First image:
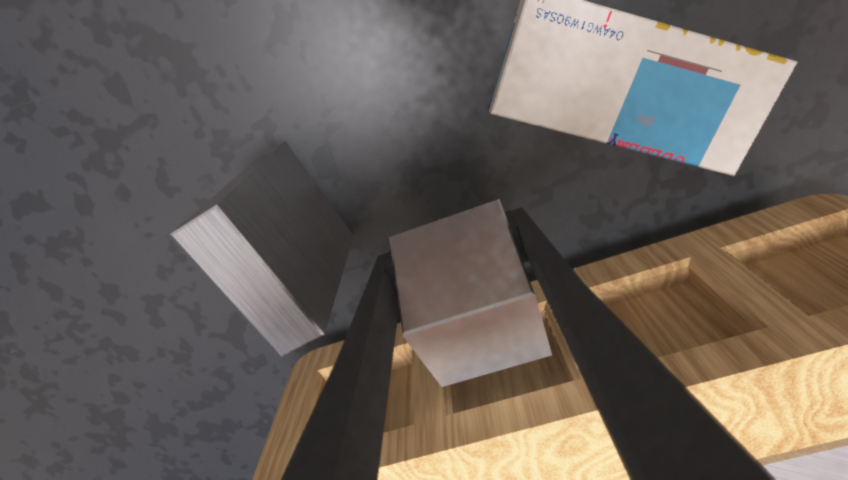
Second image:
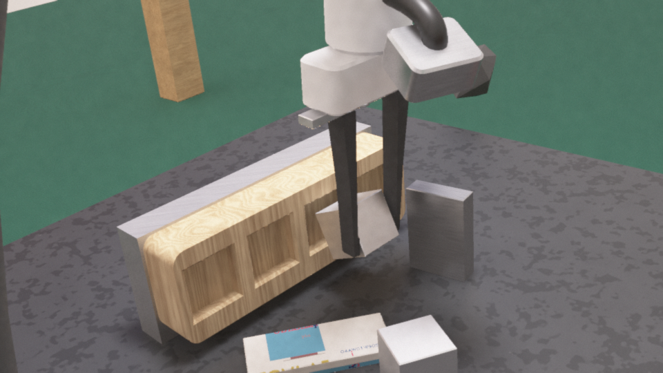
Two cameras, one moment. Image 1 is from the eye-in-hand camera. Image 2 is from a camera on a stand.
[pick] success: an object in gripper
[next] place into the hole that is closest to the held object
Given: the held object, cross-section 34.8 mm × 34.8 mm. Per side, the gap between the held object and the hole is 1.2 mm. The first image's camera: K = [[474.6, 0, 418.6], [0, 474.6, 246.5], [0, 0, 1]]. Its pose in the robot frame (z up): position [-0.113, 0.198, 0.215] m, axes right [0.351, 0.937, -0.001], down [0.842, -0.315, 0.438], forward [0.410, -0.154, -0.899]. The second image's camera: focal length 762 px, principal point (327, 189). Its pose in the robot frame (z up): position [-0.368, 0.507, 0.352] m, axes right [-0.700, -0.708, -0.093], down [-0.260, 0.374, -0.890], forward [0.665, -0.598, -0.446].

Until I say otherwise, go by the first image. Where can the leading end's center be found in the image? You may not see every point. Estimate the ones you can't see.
(483, 323)

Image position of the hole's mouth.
(500, 352)

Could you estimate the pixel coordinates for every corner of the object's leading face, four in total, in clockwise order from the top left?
(427, 297), (518, 268), (549, 354), (444, 385)

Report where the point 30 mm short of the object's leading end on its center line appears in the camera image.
(459, 273)

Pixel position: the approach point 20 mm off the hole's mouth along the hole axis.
(482, 305)

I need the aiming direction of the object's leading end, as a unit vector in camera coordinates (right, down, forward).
[0.32, 0.59, 0.74]

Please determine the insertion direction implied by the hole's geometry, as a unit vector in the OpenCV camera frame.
[0.35, 0.84, 0.41]

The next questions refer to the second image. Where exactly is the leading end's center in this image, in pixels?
(341, 226)

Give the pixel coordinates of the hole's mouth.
(327, 219)

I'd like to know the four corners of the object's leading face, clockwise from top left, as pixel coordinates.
(315, 214), (348, 196), (365, 238), (333, 258)

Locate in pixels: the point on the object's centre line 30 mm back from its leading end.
(368, 223)

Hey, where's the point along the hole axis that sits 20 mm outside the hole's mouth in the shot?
(347, 228)

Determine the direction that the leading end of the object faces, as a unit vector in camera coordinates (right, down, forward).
[-0.61, 0.12, 0.79]

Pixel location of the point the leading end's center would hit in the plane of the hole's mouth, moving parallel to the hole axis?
(330, 222)

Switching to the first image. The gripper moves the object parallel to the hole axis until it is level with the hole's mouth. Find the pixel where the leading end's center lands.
(492, 349)

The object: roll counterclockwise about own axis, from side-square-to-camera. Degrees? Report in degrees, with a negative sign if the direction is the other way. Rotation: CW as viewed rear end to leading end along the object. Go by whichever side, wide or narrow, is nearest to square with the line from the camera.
-9

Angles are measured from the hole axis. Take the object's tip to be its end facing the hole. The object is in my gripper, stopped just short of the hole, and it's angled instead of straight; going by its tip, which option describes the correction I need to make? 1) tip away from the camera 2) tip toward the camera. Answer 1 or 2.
2

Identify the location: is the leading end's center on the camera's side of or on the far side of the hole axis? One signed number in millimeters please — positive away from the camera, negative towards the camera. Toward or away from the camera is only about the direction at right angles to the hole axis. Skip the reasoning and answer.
+3.1

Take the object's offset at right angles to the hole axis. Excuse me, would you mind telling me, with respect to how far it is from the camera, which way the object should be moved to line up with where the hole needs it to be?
Nearer the camera

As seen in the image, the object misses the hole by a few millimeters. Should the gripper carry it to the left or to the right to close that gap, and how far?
To the right, 2.0 mm

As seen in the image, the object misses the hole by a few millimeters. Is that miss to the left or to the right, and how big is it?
To the left, 2.0 mm

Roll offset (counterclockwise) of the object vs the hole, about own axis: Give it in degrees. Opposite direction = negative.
0

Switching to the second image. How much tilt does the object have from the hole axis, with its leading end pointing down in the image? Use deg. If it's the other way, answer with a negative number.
+18

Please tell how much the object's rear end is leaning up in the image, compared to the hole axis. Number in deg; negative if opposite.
+18
